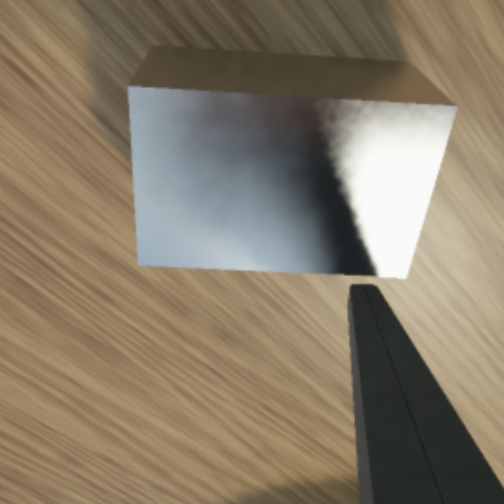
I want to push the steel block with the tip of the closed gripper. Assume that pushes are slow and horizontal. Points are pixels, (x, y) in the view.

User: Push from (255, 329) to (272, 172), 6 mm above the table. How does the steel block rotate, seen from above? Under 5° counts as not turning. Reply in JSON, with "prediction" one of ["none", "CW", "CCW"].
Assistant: {"prediction": "none"}
